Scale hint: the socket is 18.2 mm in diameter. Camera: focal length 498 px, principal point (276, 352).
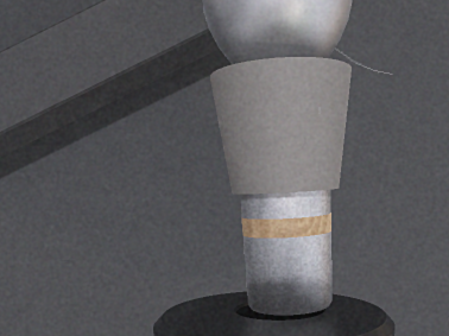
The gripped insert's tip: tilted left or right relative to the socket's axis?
right

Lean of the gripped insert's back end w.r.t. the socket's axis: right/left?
left

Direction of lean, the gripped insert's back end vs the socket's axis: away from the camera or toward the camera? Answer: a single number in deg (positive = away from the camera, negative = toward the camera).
-1
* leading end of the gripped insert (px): (290, 304)
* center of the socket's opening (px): (279, 308)
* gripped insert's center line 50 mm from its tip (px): (278, 28)
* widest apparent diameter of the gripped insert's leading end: 79 px
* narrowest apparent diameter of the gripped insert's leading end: 20 px
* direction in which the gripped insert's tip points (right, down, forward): [0.05, 0.94, 0.34]
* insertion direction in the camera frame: [0.01, 0.95, 0.32]

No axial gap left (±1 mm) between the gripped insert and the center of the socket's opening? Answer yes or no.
yes
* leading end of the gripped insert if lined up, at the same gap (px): (279, 304)
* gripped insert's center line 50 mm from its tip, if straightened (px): (290, 29)
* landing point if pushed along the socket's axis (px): (290, 308)
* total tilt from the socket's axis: 3 deg
